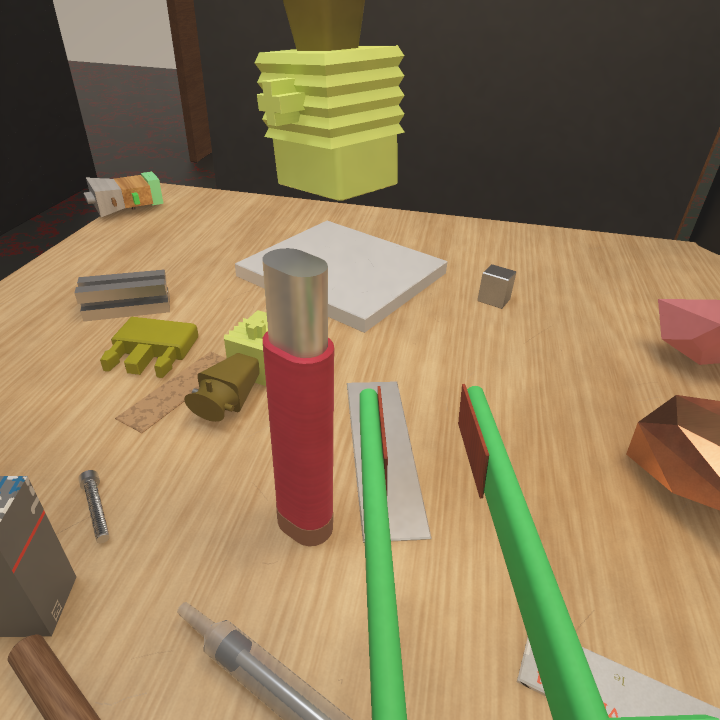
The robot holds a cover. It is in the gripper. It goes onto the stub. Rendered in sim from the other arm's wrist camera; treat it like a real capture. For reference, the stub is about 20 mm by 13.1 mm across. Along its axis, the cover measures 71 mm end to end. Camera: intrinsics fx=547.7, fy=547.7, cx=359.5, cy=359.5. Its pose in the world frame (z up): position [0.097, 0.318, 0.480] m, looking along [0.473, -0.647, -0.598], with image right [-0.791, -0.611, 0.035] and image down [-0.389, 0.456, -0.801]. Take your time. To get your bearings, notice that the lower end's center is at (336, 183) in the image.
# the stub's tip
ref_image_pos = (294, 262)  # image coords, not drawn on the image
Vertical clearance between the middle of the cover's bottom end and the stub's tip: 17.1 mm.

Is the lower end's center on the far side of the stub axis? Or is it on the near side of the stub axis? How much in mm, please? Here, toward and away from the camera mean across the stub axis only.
Far side, 14.7 mm

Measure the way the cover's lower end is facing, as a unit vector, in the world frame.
[-0.12, 0.01, -0.99]

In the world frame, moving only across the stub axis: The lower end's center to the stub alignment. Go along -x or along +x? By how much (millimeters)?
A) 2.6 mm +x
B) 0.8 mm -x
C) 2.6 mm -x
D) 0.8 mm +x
B

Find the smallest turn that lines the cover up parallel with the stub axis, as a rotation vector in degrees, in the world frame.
[-1, -7, 0]

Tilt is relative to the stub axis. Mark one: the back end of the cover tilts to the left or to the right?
left

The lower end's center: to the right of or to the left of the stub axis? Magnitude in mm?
Right, 12.0 mm

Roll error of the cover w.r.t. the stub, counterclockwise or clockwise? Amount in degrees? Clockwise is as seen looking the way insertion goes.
Clockwise, 10°

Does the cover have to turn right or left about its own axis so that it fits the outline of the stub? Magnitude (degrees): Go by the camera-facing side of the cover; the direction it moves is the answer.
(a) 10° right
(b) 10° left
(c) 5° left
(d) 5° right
a

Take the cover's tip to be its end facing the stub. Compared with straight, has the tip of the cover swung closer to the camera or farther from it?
closer

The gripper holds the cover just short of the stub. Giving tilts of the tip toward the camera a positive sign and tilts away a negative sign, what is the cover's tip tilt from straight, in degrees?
+5°
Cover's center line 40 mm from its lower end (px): (325, 17)
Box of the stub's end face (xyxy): [262, 248, 327, 277]
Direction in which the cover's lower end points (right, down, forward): [0.05, 0.84, 0.53]
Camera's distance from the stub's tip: 15.6 cm
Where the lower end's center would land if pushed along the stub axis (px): (336, 239)
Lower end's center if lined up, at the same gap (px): (292, 202)
